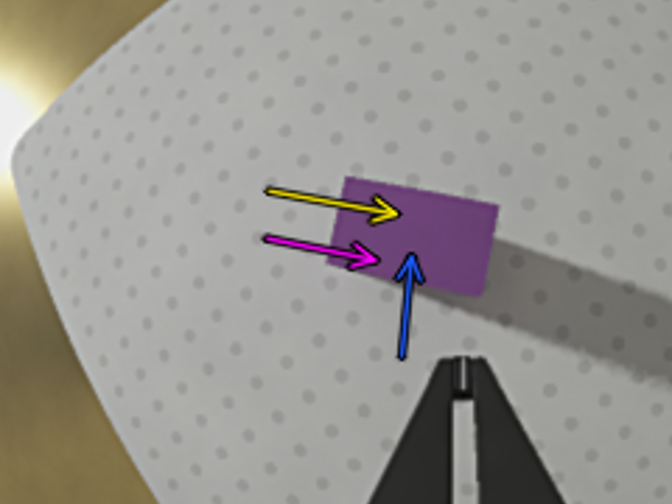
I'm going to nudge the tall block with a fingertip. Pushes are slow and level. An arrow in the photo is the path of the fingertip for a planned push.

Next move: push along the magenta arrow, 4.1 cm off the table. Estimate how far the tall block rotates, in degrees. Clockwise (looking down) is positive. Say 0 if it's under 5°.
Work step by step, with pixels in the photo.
The push goes from (266, 238) to (374, 259).
In the photo, it goes mostly right.
The center of mass is at (420, 246).
The push's line passes below the center of mass.
Pushing right, below the center of mass, turns it counterclockwise.
Answer: -28
